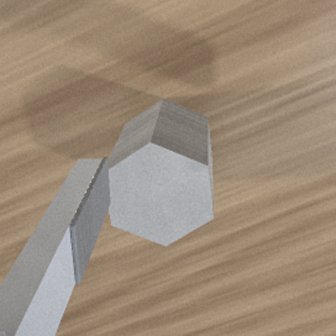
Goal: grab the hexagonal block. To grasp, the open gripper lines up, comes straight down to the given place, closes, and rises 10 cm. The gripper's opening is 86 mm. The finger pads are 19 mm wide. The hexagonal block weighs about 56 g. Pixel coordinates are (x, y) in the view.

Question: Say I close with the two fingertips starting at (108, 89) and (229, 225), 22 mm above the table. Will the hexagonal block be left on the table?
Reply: No
